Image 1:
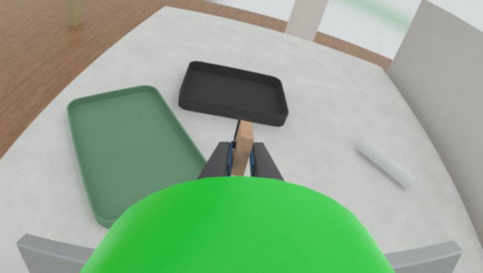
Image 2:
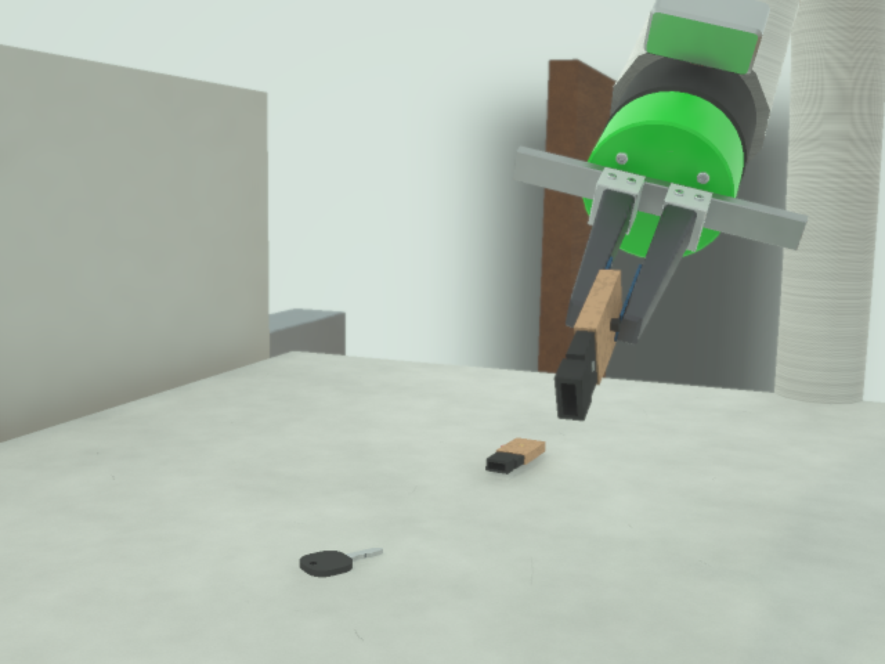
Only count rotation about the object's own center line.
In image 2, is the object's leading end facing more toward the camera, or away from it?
Toward
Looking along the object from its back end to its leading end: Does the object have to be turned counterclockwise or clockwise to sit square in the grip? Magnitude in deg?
Counterclockwise, 14 deg
